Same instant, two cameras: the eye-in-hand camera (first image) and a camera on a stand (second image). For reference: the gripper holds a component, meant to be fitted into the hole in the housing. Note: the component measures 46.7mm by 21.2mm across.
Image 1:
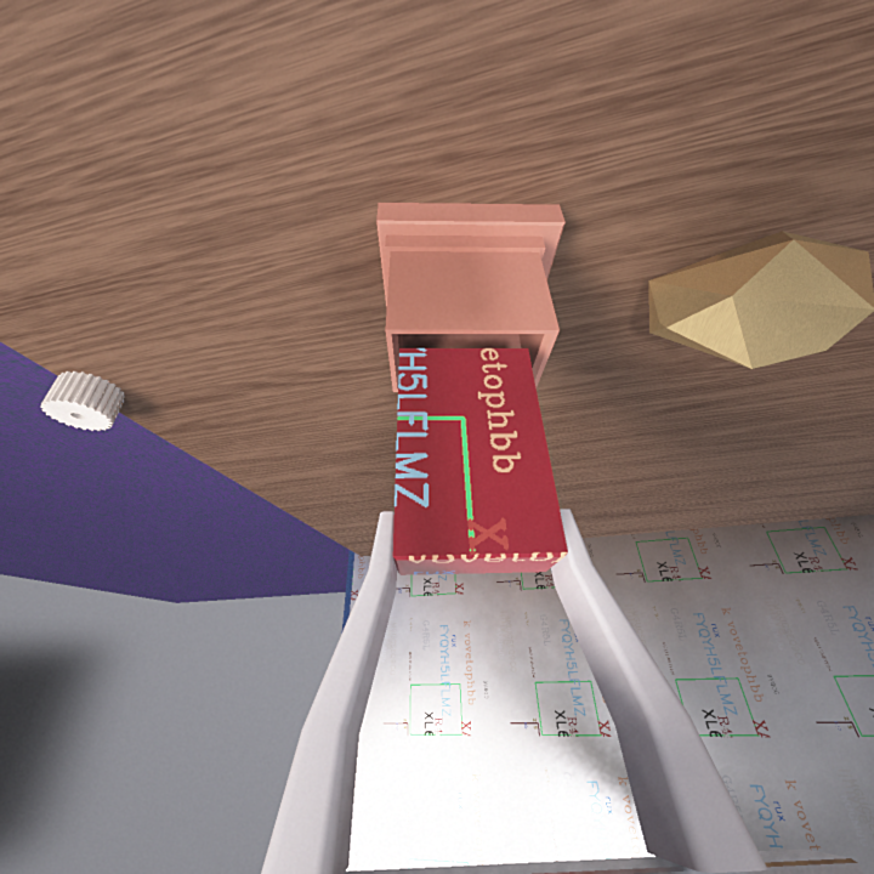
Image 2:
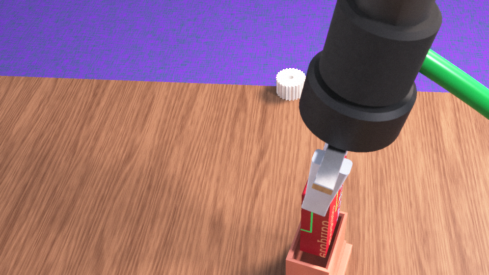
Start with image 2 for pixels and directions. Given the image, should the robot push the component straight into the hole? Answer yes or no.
Yes. It's lined up and straight, so guide it straight in.
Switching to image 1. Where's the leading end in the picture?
(461, 366)
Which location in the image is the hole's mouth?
(468, 364)
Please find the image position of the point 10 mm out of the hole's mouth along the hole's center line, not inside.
(470, 384)
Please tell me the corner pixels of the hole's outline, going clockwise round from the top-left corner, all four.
(397, 337), (545, 337), (528, 385), (401, 386)
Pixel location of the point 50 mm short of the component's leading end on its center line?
(470, 485)
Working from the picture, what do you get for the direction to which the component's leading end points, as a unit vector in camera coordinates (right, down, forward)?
[-0.03, -0.86, 0.51]
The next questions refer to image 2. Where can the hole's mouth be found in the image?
(317, 235)
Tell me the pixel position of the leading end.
(320, 231)
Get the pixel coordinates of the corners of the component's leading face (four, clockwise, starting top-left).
(316, 208), (338, 214), (324, 257), (301, 250)
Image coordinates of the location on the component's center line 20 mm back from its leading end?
(321, 217)
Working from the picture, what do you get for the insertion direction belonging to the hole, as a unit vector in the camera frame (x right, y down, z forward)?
[0.06, 0.70, 0.72]
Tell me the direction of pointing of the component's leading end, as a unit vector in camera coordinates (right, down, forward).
[0.06, 0.69, 0.72]
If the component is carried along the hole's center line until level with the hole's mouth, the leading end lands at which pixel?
(320, 233)
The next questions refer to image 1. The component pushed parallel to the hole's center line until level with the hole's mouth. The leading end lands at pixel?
(461, 361)
